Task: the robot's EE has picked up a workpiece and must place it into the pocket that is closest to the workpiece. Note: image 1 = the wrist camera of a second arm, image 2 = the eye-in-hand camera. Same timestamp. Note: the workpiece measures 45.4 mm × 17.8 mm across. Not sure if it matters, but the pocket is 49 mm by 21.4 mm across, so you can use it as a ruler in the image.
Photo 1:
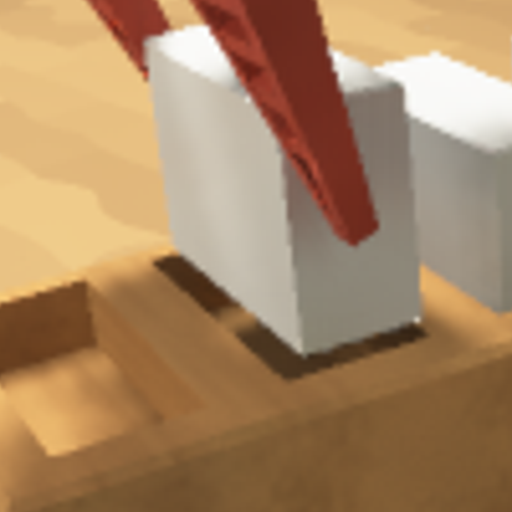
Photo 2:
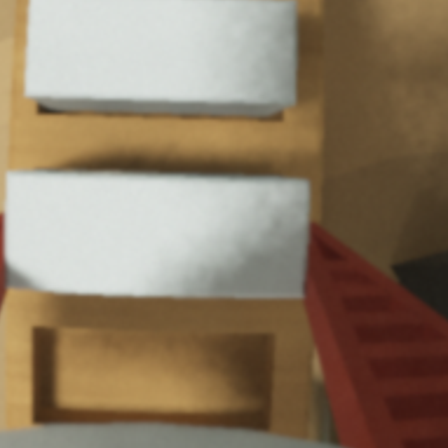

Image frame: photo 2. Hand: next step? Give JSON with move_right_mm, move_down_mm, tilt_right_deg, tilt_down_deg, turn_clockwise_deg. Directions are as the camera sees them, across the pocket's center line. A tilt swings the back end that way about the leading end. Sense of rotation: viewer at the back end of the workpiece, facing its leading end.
{"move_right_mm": -0.2, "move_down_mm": 1.6, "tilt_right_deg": 0, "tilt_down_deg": 0, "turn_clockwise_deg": 0}
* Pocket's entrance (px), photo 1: (280, 295)
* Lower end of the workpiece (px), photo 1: (289, 283)
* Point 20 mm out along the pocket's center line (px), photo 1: (264, 163)
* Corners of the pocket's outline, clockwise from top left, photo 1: (149, 260), (275, 225), (431, 336), (286, 382)
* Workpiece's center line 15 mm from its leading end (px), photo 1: (278, 185)
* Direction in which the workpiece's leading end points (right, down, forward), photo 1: [0.08, 0.87, 0.48]
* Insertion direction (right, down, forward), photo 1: [0.08, 0.87, 0.48]
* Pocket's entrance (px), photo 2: (156, 226)
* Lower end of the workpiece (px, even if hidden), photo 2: (157, 218)
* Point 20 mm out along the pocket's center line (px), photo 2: (156, 237)
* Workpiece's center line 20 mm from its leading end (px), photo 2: (157, 228)
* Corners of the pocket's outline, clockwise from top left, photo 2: (34, 167), (282, 175), (278, 282), (31, 274)
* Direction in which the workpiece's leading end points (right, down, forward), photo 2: [-0.01, 0.06, 1.00]
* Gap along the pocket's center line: 1.4 mm
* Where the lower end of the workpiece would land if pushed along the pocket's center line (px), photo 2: (157, 218)
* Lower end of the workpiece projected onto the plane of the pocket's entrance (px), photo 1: (290, 292)
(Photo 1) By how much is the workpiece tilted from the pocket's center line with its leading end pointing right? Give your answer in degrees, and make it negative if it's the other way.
0
